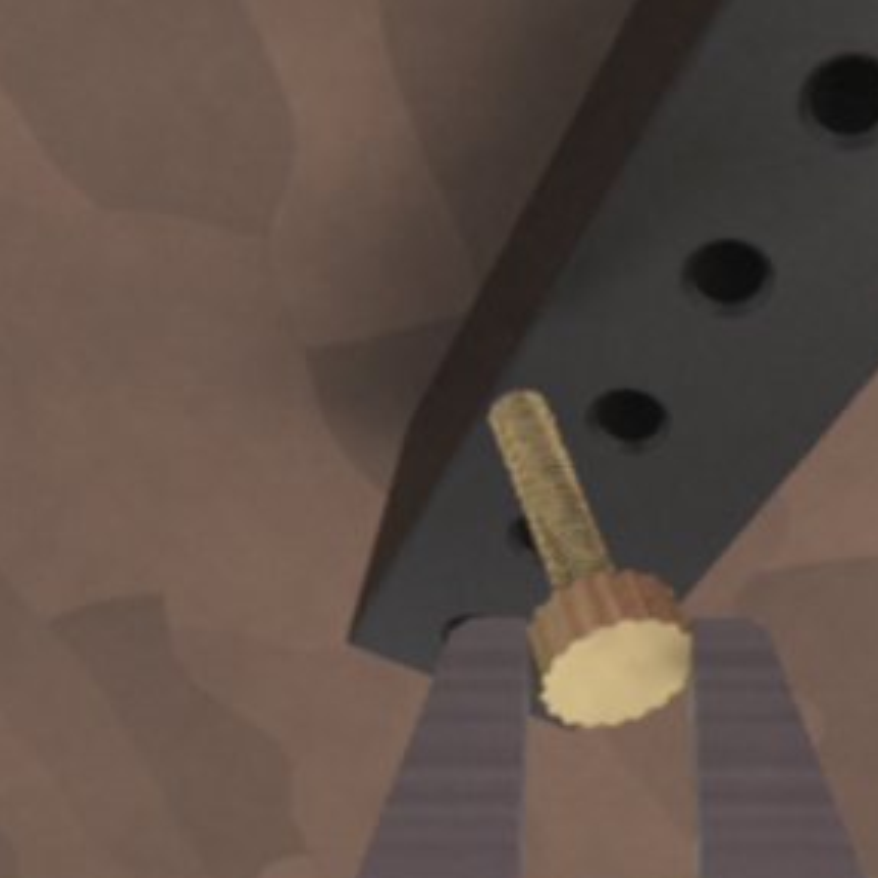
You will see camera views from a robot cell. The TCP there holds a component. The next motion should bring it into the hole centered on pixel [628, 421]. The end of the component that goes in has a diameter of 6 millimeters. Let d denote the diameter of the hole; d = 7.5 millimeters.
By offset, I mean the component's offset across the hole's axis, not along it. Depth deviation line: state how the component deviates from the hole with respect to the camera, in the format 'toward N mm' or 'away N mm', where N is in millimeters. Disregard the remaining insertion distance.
toward 7.3 mm
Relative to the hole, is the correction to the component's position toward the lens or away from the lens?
Away from the lens
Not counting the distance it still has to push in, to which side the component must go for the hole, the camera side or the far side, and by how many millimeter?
To the far side, 7.3 mm.
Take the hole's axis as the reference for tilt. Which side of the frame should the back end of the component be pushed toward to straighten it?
Left
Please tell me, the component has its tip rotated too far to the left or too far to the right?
Too far to the left.
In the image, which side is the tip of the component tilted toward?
Left
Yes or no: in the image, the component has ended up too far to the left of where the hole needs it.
Yes
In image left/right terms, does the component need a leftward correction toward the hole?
No
